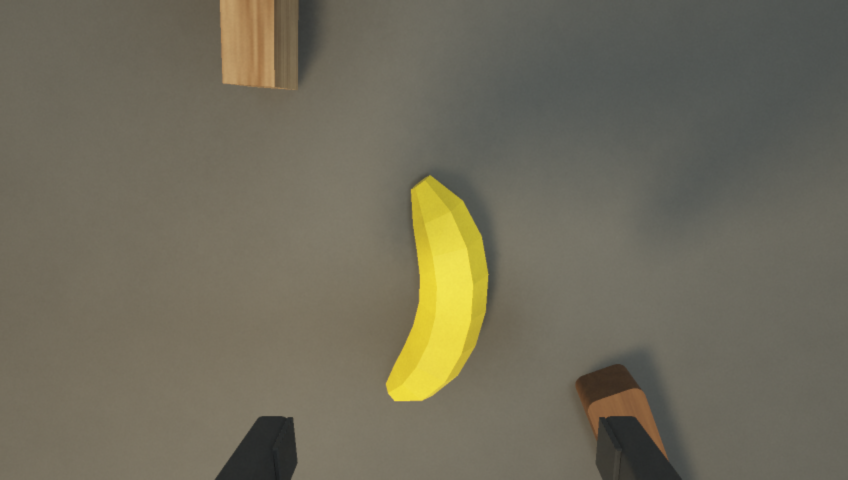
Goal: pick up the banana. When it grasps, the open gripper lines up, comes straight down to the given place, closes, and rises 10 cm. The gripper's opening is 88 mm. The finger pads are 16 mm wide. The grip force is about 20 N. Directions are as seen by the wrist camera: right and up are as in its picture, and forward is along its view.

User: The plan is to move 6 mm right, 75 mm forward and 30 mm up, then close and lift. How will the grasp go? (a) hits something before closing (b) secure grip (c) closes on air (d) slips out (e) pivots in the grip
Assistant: b

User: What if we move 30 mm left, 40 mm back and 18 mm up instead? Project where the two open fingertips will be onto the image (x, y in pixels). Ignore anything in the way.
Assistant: (109, 432) and (520, 433)

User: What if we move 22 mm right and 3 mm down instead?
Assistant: (369, 449) and (671, 450)

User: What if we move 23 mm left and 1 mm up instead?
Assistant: (218, 437) and (517, 438)

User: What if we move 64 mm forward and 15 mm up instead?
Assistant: (334, 344) and (543, 343)
